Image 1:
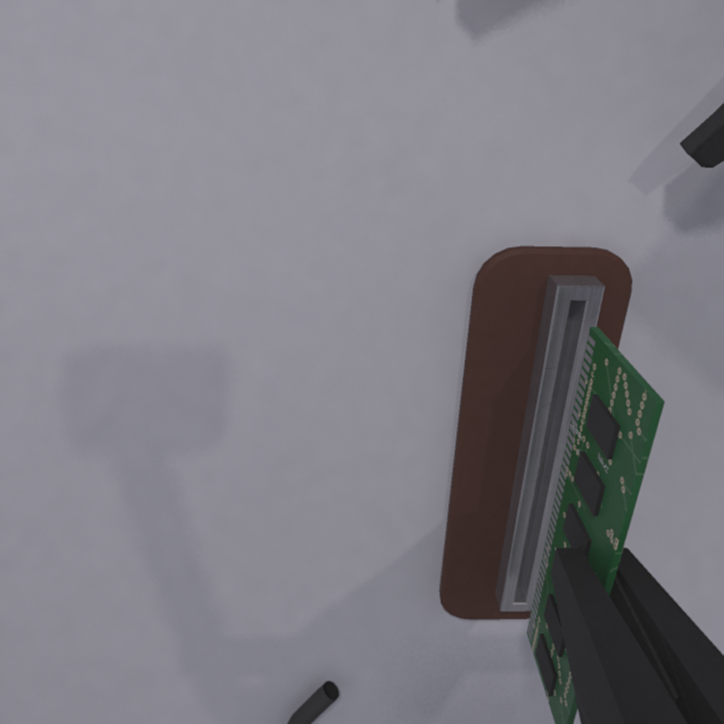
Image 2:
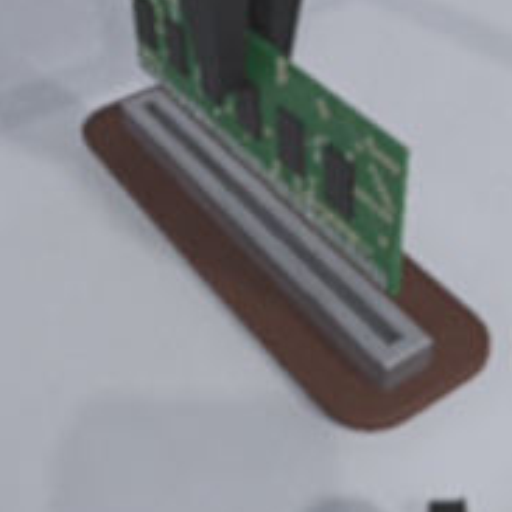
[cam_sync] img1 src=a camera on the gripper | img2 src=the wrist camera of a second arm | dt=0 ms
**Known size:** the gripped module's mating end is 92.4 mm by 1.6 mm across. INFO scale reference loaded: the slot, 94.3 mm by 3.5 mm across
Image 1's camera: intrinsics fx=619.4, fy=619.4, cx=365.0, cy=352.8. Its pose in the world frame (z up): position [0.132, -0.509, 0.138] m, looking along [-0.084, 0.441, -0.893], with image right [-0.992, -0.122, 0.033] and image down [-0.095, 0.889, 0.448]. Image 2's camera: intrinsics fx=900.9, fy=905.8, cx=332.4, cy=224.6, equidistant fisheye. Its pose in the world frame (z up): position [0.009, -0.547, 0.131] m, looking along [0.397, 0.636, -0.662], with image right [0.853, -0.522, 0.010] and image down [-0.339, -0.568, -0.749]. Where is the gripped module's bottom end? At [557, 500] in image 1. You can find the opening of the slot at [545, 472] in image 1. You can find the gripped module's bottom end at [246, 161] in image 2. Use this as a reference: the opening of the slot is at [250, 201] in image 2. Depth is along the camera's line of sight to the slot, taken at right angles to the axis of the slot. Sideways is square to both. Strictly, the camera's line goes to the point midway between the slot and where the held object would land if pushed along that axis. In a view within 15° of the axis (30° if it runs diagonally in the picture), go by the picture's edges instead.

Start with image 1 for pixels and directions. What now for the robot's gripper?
It's lined up and straight, so slide it straight in.
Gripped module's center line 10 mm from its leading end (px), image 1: [570, 529]
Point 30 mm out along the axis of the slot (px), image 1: [586, 559]
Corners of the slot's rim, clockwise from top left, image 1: [570, 303], [586, 303], [526, 602], [514, 602]
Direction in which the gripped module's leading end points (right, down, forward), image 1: [-0.03, -0.45, 0.89]
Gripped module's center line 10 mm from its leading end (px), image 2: [244, 120]
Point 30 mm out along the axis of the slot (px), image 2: [243, 77]
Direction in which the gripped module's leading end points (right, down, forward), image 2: [-0.01, 0.75, 0.66]
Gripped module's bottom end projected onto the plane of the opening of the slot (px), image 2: [249, 199]
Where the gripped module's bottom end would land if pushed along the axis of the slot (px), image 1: [545, 474]
